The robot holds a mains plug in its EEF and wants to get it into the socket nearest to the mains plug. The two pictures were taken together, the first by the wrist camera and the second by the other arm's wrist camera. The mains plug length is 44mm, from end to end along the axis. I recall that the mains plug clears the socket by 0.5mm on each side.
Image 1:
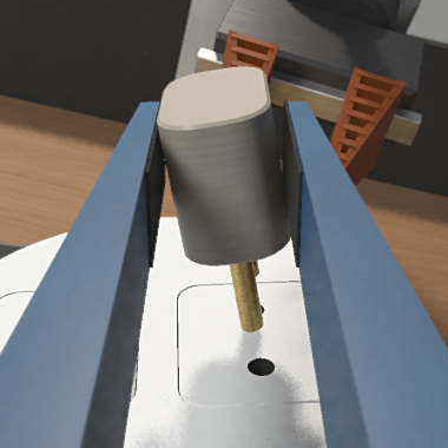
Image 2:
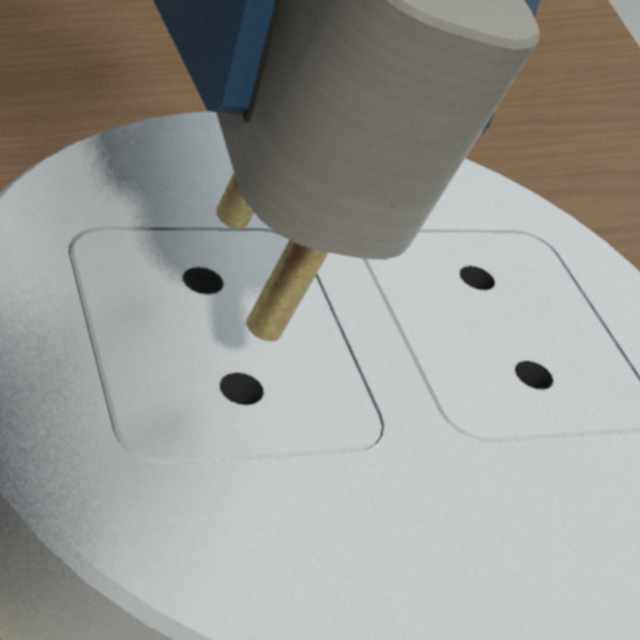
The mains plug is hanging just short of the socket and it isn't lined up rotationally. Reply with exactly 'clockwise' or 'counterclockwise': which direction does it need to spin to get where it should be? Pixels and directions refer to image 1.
counterclockwise
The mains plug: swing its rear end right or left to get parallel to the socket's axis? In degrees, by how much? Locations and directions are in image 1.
9 deg right
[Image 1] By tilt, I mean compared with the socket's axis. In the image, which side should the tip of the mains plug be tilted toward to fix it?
Left
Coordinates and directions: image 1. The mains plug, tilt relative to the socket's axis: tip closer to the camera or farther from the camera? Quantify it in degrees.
2 deg closer
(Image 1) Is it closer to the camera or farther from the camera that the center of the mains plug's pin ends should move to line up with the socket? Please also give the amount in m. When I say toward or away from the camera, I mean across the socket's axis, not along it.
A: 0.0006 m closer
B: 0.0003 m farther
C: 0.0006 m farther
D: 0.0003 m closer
C
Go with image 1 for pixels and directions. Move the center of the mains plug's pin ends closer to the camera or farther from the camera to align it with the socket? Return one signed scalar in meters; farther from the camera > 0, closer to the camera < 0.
0.0006
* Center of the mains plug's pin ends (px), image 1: [251, 300]
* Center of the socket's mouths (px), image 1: [256, 336]
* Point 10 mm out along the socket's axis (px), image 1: [256, 295]
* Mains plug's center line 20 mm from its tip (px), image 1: [234, 210]
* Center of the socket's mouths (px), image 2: [221, 332]
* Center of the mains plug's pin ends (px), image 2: [246, 272]
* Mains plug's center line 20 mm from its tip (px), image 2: [315, 138]
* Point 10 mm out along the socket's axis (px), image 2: [238, 270]
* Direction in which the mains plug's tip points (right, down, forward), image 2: [-0.40, 0.68, 0.62]
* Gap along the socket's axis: 0.0092 m
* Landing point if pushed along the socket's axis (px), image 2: [230, 329]
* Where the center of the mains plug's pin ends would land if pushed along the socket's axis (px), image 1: [250, 338]
